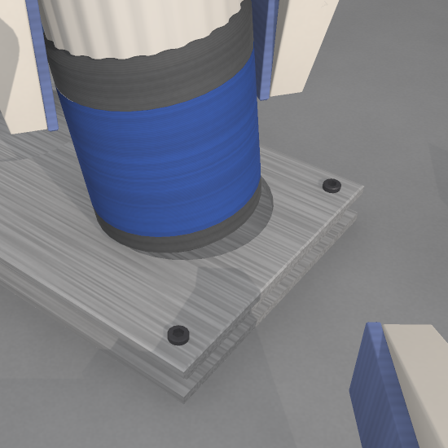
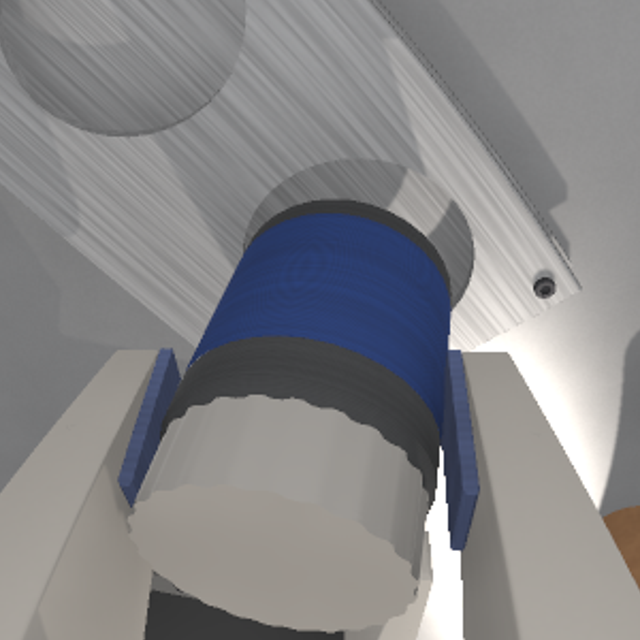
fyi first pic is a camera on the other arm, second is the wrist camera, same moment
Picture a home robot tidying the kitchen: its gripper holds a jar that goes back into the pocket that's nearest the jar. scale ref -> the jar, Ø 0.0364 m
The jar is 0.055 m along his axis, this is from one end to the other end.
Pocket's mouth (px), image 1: [183, 199]
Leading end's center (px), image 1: [178, 200]
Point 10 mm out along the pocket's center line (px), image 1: [183, 161]
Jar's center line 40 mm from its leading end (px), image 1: [145, 21]
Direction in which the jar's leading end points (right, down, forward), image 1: [0.16, 0.65, 0.75]
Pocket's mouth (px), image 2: [358, 263]
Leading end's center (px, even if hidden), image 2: [346, 285]
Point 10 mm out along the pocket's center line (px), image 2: [357, 299]
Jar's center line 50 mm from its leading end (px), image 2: [277, 539]
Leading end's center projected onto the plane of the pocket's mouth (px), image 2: [346, 277]
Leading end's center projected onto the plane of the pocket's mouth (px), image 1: [178, 209]
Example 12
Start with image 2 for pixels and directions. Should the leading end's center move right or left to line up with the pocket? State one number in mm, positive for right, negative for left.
2
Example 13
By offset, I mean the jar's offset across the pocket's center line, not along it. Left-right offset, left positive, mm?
2 mm
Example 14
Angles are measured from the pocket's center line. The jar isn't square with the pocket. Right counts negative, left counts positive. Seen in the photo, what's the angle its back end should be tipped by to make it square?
-8°
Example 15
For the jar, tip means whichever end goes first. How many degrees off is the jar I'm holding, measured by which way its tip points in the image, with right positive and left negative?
8°
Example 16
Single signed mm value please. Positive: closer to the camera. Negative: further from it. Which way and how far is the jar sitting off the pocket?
-3
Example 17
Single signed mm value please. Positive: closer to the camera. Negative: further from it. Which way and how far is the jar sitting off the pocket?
-3
